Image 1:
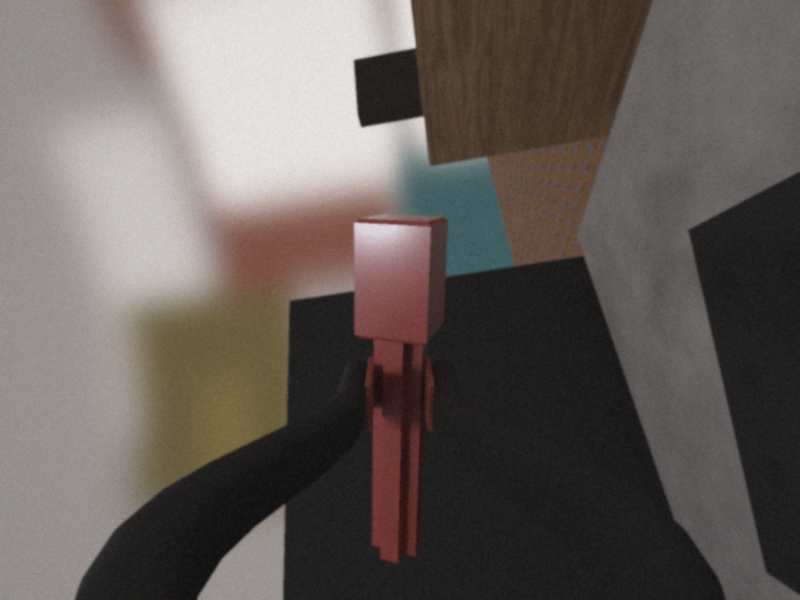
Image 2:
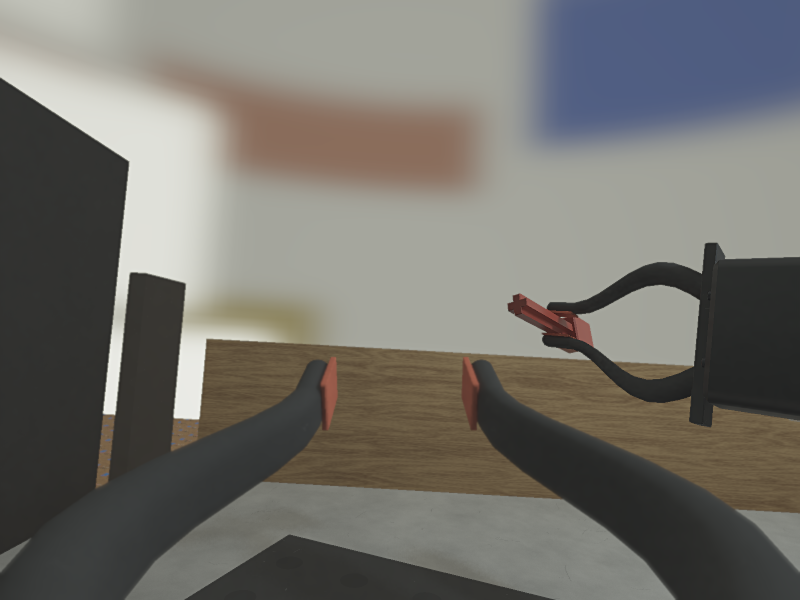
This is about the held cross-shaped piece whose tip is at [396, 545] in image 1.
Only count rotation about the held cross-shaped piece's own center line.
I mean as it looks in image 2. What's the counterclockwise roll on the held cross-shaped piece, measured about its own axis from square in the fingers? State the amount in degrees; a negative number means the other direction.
18
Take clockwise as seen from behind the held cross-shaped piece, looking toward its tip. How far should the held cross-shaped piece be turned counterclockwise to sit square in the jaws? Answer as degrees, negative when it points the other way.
18
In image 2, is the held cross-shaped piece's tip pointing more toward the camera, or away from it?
Toward
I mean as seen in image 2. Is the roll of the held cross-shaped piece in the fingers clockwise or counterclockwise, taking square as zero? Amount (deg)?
Counterclockwise, 18°
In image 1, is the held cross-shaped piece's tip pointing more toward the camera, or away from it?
Away
